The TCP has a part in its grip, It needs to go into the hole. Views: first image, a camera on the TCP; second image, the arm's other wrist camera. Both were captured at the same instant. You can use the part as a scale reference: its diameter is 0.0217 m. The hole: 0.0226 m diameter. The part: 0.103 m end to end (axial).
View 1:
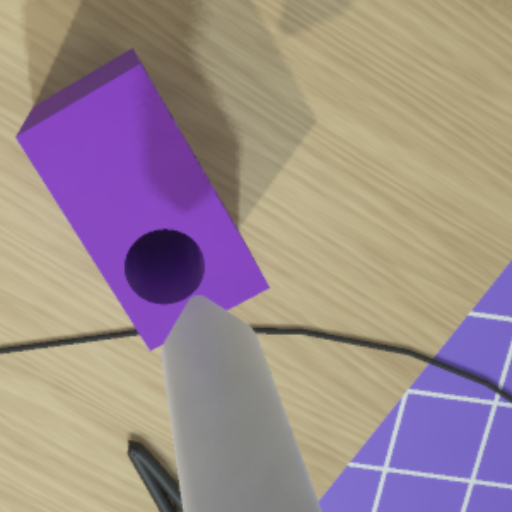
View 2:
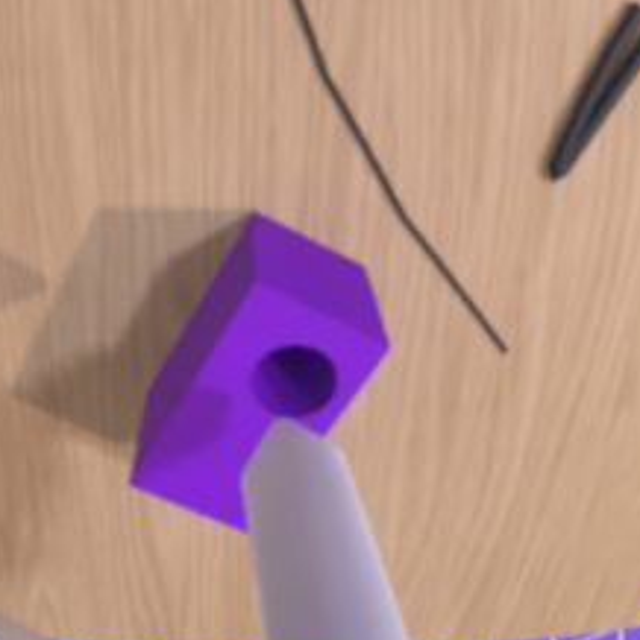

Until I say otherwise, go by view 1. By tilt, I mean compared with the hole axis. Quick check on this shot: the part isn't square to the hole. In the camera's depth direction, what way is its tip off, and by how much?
Toward the camera, 7°
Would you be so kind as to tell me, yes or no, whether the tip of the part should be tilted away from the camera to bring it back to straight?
Yes
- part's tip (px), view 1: (198, 304)
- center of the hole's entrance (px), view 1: (164, 267)
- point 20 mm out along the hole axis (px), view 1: (171, 298)
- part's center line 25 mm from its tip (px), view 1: (215, 371)
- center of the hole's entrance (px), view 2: (294, 382)
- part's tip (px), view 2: (282, 428)
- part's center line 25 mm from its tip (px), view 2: (299, 495)
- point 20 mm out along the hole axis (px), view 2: (298, 430)
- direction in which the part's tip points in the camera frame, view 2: [0.00, -0.33, 0.94]
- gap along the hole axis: 25 mm
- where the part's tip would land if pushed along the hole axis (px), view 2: (279, 367)
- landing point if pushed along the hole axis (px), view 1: (186, 263)
